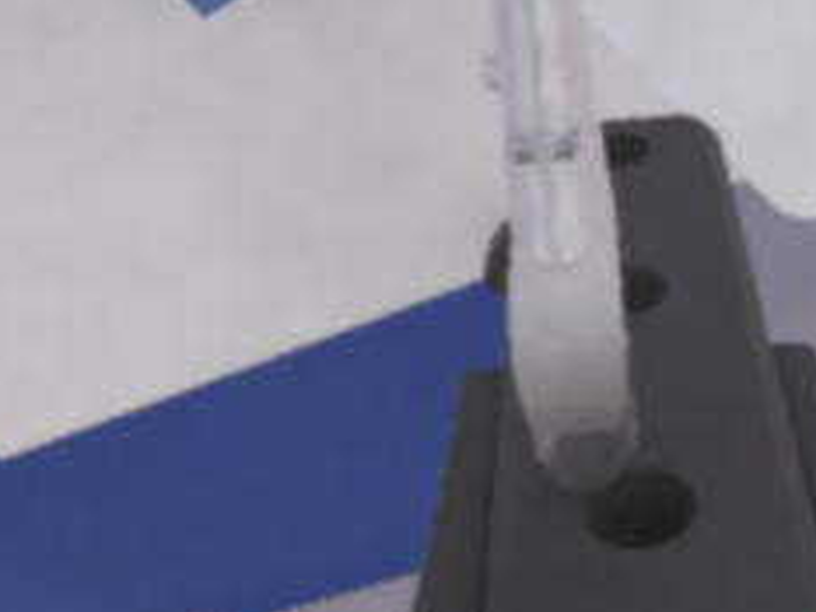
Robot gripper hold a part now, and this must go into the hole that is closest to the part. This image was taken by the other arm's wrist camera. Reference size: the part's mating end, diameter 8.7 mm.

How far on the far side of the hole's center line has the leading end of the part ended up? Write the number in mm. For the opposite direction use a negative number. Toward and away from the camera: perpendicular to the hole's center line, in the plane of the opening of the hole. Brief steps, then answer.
Tip at (588, 466), hole at (639, 506)
Gap along the axis ≈ 2.2 mm
Pushed straight in, it lands at (590, 486)
Its miss has a component of 25.6 px further from the camera
Scale that way ≈ 8.12 px/mm
Offset = 25.6 / 8.12 = 3.2 mm
Final answer: +3.2

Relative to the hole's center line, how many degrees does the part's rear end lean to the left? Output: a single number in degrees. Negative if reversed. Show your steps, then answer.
Tip at (588, 466)
30 mm back along its center line: (554, 159)
If it were straight, that would be at (554, 159)
The difference has a component of 0.0 px to the left
At about 13.3 px/mm, that's 0.0 / 13.3 = 0.0 mm
Its rear end leans asin(0.0 / 30) = 0° that way
Final answer: 0

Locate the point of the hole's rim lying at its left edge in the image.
(581, 512)

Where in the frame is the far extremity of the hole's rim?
(634, 466)

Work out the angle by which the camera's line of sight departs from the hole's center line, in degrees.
47

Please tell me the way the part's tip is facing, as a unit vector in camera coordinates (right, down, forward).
[0.06, 0.89, 0.45]

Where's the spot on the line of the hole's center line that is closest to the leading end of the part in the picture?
(637, 486)

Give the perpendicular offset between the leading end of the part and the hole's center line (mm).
5.1
